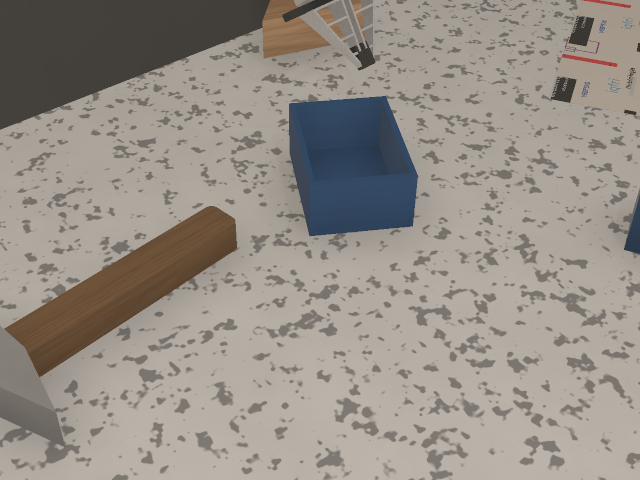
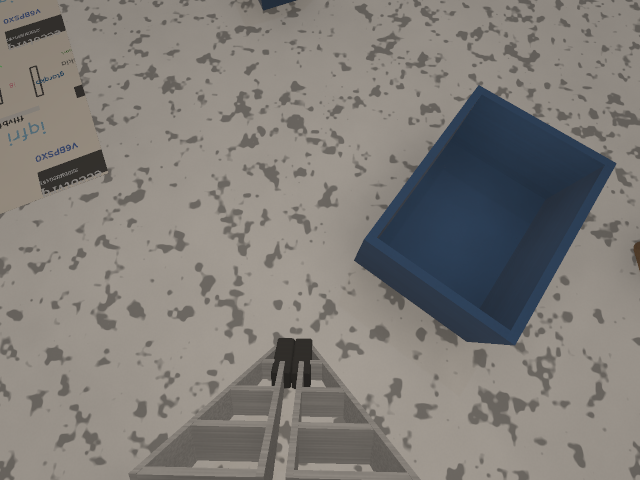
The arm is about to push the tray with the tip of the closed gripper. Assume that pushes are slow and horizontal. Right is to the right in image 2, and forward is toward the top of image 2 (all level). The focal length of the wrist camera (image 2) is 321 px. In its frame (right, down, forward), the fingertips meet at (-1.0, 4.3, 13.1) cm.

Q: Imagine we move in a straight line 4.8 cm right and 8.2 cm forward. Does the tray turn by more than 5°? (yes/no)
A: yes

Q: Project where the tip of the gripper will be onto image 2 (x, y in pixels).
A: (399, 164)

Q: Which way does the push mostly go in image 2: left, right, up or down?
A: up

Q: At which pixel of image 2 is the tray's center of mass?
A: (468, 219)

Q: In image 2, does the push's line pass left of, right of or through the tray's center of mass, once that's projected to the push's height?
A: Left of it
